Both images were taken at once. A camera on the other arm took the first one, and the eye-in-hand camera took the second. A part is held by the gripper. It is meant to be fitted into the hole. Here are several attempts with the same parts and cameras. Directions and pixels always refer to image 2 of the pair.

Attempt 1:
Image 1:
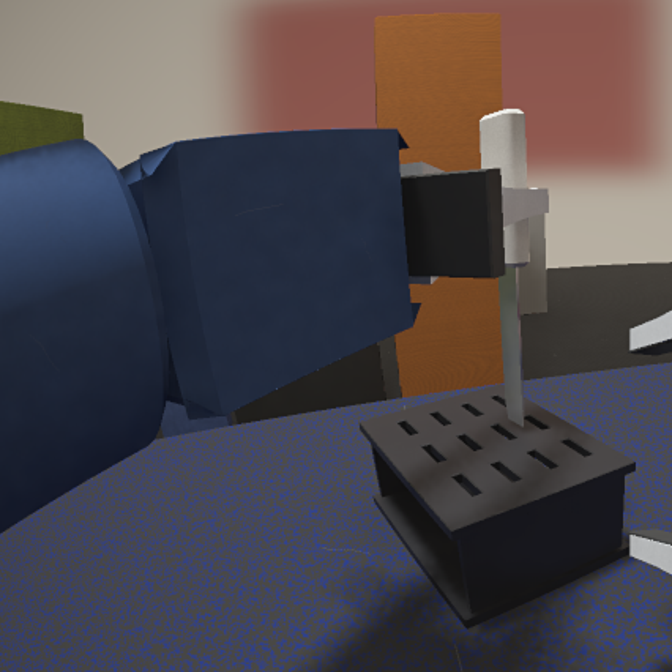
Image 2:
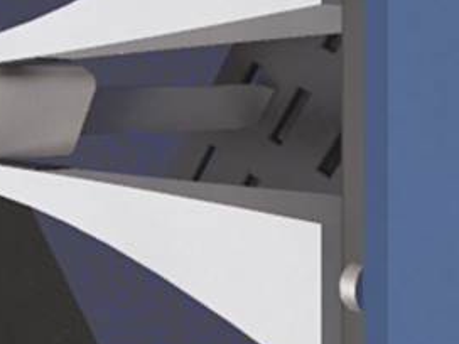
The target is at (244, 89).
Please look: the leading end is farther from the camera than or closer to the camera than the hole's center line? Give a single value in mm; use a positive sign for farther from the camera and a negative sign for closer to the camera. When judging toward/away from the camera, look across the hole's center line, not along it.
-8.8
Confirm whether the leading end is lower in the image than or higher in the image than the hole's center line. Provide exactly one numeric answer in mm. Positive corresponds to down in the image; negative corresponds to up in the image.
4.9
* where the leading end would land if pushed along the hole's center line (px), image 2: (270, 106)

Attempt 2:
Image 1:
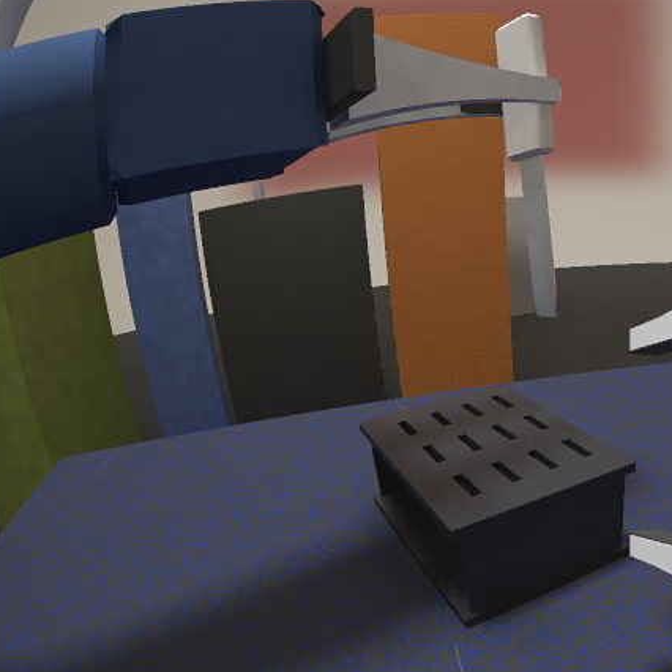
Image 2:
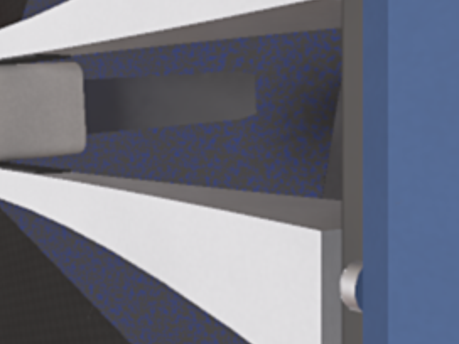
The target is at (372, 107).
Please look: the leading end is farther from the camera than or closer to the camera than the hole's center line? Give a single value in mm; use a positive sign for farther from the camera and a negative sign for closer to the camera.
7.5
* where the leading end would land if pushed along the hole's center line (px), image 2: (347, 105)

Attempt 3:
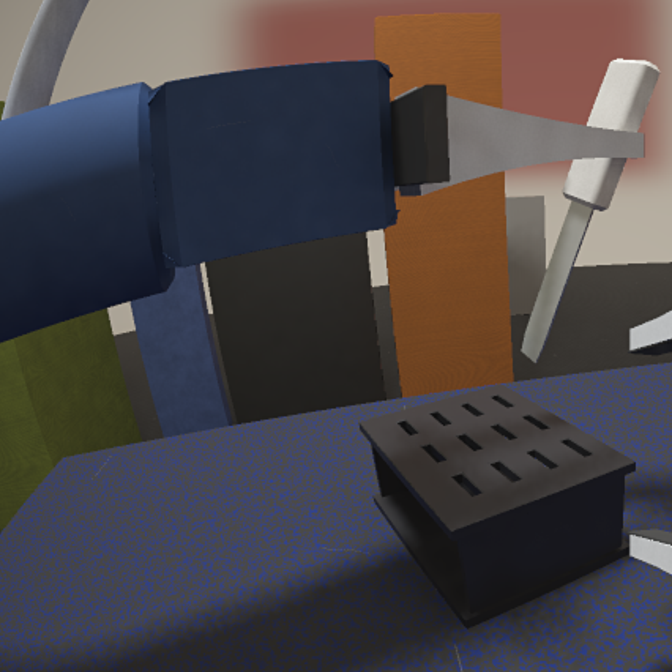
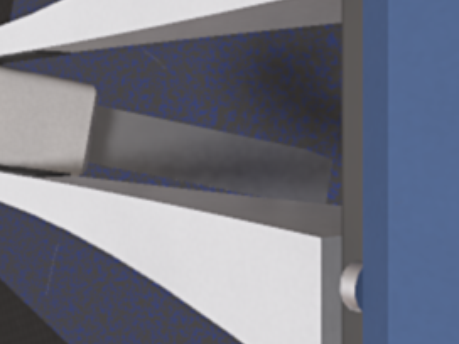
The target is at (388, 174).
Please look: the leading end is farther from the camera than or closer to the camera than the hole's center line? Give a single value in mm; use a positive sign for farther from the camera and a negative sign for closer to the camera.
-1.7
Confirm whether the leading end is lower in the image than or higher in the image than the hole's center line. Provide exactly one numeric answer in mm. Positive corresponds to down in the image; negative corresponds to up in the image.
1.1
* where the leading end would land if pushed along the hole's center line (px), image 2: (396, 177)
